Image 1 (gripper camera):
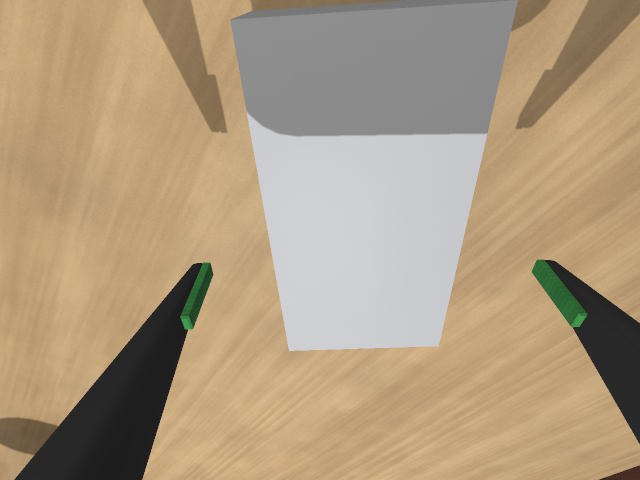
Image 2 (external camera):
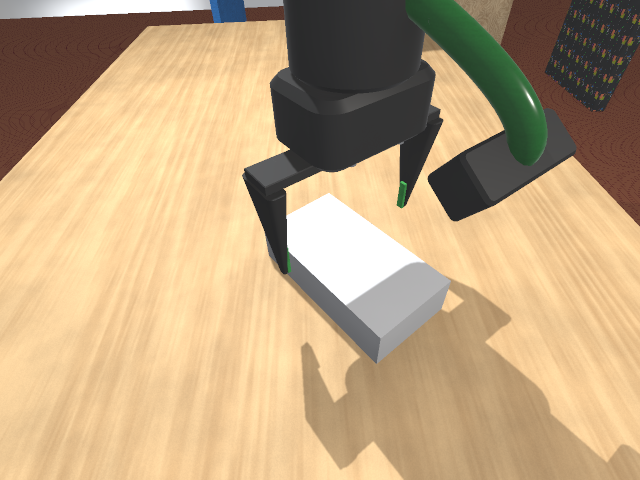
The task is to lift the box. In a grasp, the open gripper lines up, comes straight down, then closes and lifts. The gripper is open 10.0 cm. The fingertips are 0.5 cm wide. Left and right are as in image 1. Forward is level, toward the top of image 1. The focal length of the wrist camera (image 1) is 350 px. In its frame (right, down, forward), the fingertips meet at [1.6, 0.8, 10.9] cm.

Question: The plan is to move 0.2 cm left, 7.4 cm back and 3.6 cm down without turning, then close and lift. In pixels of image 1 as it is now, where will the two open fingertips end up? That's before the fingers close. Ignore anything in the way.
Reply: [252, 329] and [444, 328]

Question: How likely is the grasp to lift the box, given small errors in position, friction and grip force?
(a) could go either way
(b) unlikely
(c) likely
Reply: b

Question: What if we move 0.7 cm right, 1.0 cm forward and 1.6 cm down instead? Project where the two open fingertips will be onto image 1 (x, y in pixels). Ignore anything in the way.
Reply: [239, 213] and [541, 210]
